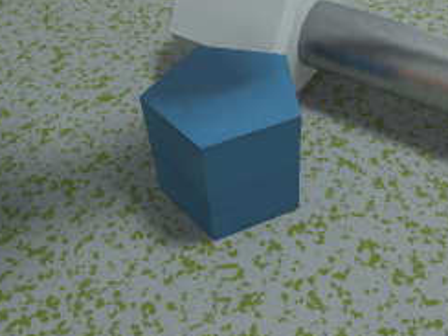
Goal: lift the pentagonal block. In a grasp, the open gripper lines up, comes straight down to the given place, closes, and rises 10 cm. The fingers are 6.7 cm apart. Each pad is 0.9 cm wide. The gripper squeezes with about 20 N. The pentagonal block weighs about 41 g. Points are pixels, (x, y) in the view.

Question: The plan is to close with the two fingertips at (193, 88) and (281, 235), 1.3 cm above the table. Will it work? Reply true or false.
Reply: true
